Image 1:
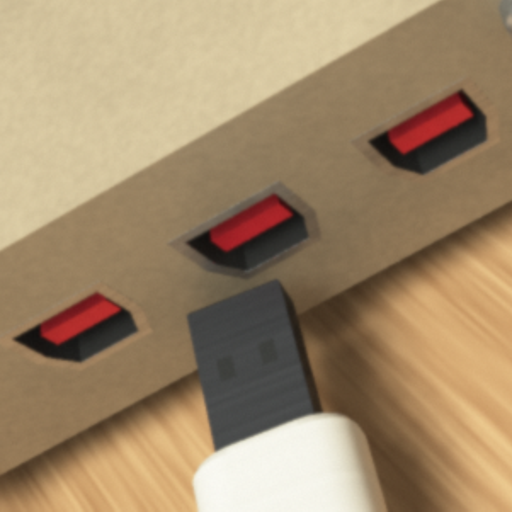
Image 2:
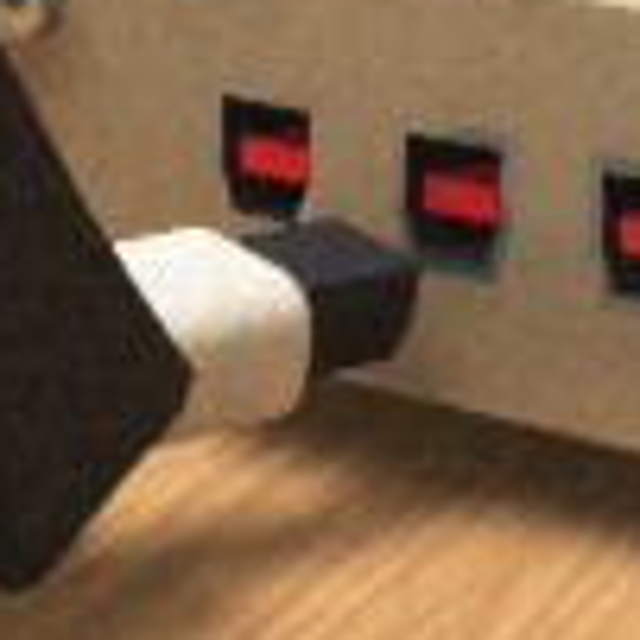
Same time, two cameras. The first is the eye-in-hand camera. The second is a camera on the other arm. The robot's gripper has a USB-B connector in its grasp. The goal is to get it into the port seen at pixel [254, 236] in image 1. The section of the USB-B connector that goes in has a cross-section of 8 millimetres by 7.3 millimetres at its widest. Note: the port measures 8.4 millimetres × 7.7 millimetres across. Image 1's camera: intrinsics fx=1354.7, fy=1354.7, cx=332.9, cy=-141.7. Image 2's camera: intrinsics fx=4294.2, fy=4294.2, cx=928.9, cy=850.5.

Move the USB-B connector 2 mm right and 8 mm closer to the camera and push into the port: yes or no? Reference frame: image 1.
No. Swing the USB-B connector's back end 2° closer to the camera, pivoting on its tip. Twist it 13° counterclockwise, as seen from its back end. Then make that move, and guide it straight in.
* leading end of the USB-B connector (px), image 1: (245, 313)
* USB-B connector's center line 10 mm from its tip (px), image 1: (273, 428)
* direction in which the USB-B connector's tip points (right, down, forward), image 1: [-0.26, -0.67, 0.69]
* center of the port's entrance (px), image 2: (452, 200)
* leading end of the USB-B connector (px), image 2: (372, 290)
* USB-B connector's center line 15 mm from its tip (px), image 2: (205, 329)
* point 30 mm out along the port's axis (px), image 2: (105, 255)
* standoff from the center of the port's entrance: 2 mm
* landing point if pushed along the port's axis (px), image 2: (390, 287)
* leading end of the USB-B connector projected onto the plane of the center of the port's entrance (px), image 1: (241, 295)
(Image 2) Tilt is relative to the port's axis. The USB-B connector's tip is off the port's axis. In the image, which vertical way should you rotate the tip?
Down
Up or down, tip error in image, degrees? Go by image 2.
Up 2°
